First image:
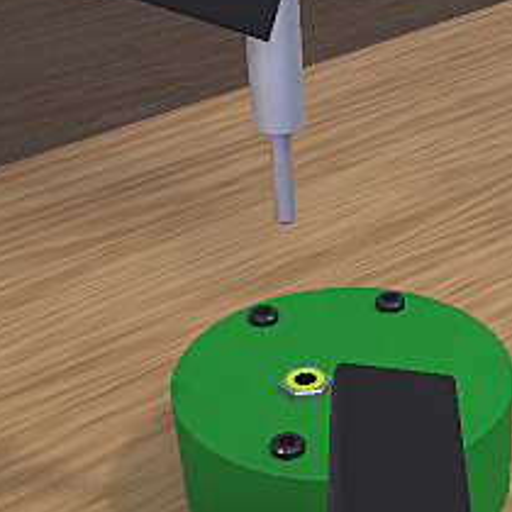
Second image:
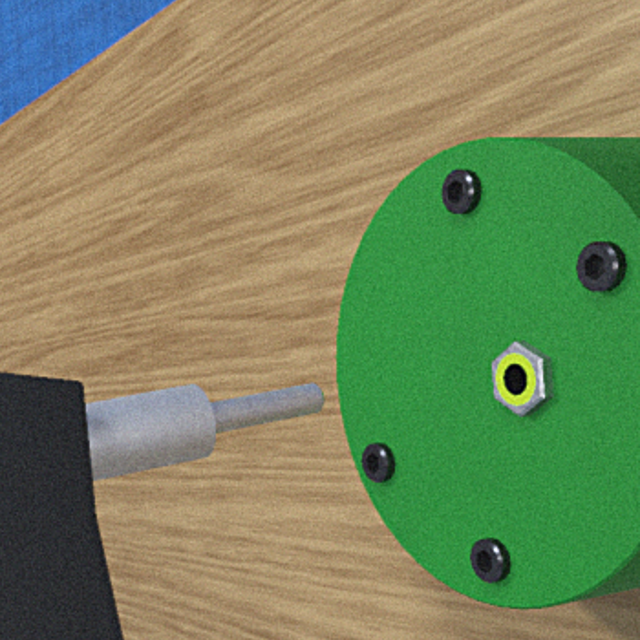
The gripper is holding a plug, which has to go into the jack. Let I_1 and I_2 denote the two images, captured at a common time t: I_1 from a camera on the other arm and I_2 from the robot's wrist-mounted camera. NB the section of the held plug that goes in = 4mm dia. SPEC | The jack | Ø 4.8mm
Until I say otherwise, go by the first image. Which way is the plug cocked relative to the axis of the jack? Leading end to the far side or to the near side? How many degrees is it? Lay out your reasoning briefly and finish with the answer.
Leading end at (285, 221)
30 mm back along its center line: (274, 58)
If it were straight, that would be at (272, 63)
The difference has a component of 6.7 px to the far side
At about 2.07 px/mm, that's 6.7 / 2.07 = 3.2 mm
Its back end leans asin(3.2 / 30) = 6° that way, so its leading end points to the near side
Answer: 6° to the near side
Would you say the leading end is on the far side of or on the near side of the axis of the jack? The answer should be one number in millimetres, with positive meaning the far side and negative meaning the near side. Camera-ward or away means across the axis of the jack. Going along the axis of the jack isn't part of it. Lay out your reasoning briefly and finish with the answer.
The first image: leading end at (285, 221), jack at (305, 379)
The second image: leading end at (318, 397), jack at (515, 379)
Let g be the gap along the axis, d the offset away from the first image's camera, and s the offset to the right in the first image
s ≈ -1.4 mm
In the first image it looks 29.6 mm out along the axis: 0.83 g + 0.56 d = 29.6
In the second image it looks -0.5 mm across the axis (down is positive): 0.8 d - 0.61 s = -0.5
Solving: g = 36.8 mm, d = -1.7 mm
Answer: -1.7
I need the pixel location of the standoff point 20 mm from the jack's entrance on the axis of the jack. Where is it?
(298, 294)
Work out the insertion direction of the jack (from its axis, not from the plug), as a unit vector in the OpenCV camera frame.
[0.01, 0.79, 0.61]
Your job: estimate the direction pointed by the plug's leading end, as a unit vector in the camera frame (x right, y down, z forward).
[0.01, 0.85, 0.52]
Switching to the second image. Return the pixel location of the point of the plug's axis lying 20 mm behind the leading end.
(183, 423)
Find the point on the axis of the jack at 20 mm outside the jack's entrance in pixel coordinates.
(408, 391)
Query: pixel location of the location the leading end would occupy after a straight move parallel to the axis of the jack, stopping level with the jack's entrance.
(526, 374)
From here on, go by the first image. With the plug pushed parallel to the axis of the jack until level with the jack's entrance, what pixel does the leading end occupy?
(299, 384)
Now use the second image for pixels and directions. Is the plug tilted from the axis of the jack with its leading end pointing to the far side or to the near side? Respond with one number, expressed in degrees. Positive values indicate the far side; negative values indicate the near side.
-4
